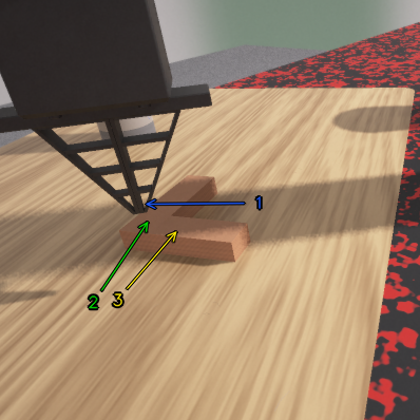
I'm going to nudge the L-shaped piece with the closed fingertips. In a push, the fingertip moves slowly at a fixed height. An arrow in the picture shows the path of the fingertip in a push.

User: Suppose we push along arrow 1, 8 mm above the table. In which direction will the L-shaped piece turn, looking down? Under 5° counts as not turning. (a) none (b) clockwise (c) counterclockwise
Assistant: c
